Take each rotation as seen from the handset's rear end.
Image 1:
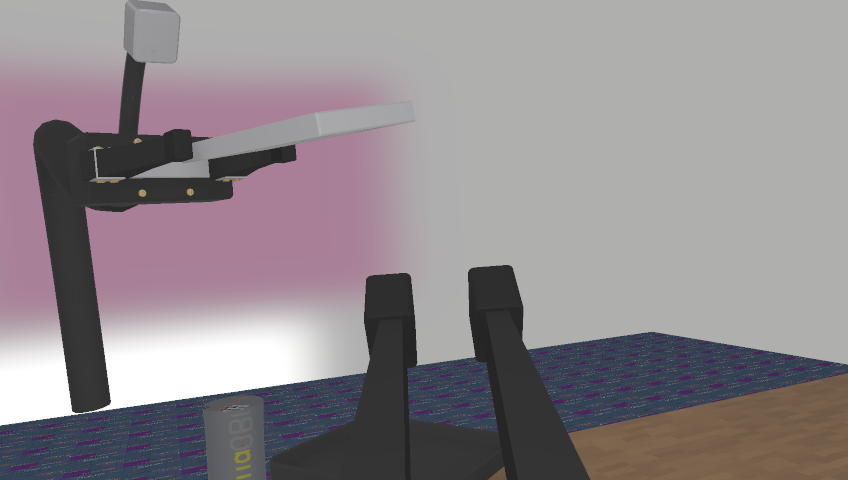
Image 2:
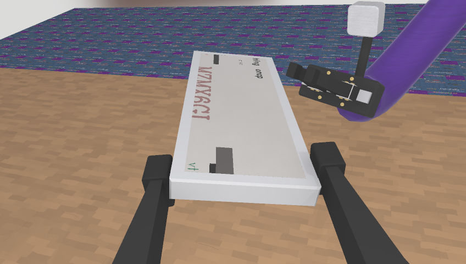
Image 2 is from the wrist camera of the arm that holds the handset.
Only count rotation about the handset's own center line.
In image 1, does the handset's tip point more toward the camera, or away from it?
Toward
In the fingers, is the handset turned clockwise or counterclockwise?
Clockwise
